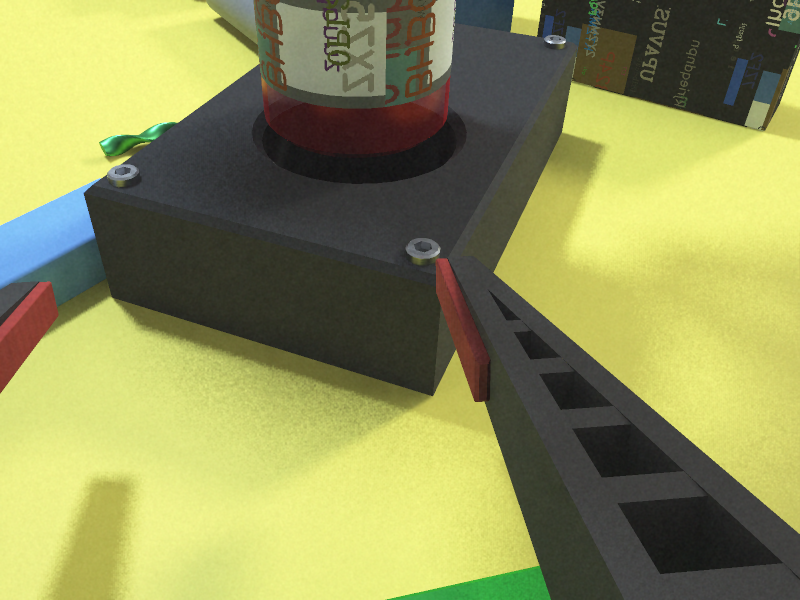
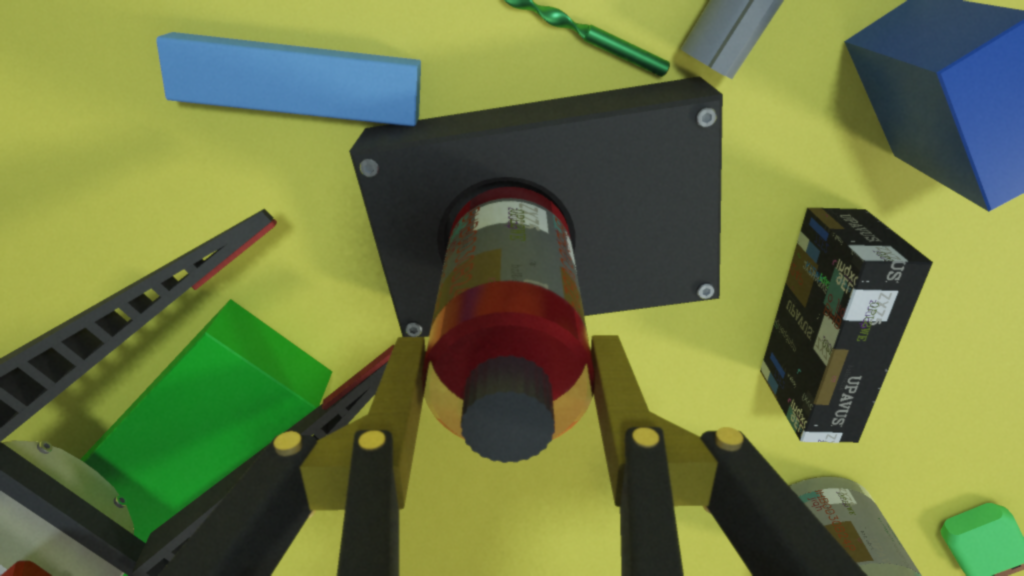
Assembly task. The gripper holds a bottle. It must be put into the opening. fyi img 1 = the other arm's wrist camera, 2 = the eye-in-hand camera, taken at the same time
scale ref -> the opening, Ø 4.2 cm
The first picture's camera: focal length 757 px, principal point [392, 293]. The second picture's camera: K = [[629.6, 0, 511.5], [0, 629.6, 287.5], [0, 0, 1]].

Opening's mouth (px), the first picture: [359, 128]
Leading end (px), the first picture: [356, 117]
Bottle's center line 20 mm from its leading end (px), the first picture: [355, 24]
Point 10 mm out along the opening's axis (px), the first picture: [359, 84]
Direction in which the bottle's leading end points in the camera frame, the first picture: [-0.02, 0.77, 0.64]
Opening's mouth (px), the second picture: [506, 243]
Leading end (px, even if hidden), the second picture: [510, 240]
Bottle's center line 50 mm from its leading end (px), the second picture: [509, 324]
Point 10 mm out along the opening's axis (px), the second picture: [506, 256]
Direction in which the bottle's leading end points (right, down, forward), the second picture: [0.00, -0.50, 0.87]
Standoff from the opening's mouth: 1.7 mm
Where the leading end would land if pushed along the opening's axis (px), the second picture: [509, 238]
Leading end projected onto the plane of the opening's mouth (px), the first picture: [356, 124]

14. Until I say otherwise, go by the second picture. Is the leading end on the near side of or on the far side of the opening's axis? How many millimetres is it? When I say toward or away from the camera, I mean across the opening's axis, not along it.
Near side, 1.6 mm

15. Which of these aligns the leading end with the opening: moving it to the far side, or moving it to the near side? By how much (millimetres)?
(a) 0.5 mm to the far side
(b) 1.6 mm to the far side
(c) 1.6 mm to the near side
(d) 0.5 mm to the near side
b
